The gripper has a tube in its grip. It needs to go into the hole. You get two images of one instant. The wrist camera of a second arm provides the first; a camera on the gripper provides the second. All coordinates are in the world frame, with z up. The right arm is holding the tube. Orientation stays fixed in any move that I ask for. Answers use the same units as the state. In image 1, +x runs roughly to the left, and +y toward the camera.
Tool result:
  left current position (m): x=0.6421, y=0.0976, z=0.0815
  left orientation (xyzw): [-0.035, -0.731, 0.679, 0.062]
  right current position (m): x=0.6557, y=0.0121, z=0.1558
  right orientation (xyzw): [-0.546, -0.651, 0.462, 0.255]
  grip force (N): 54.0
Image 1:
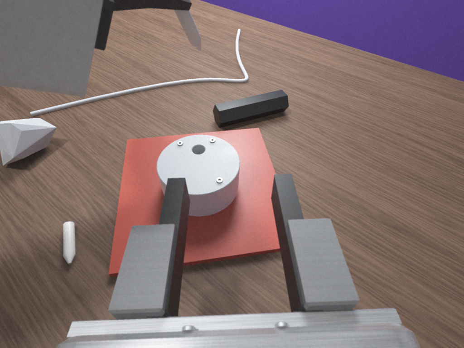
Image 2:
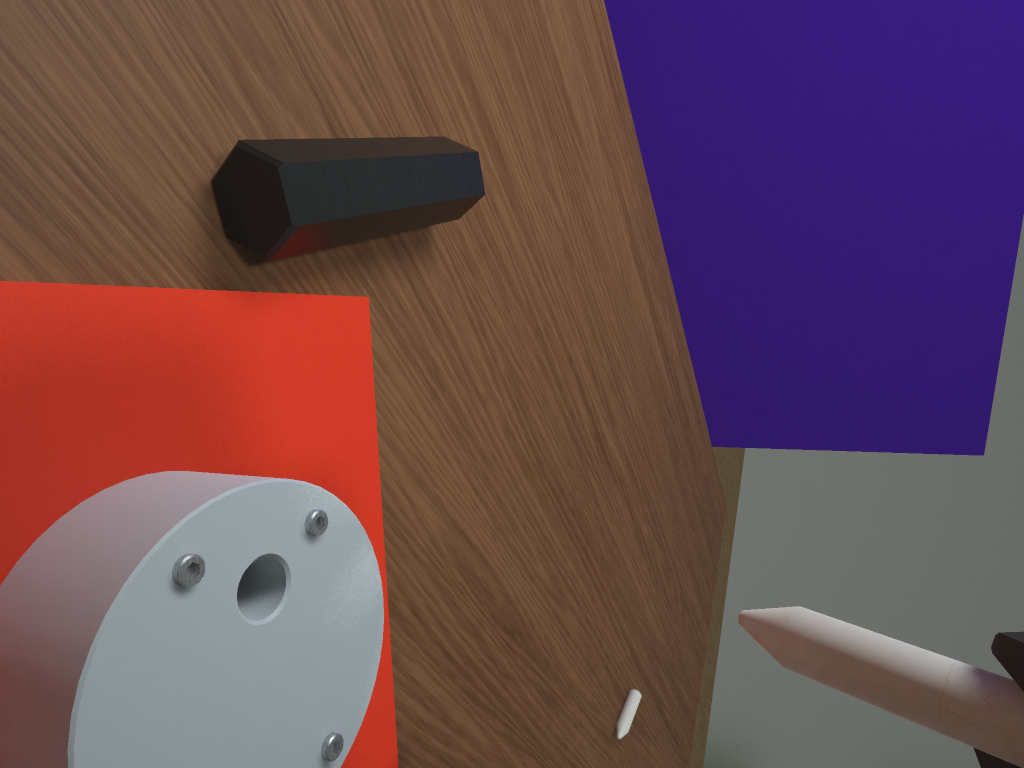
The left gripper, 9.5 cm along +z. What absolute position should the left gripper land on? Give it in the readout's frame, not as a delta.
x=0.6421, y=0.0976, z=0.1765
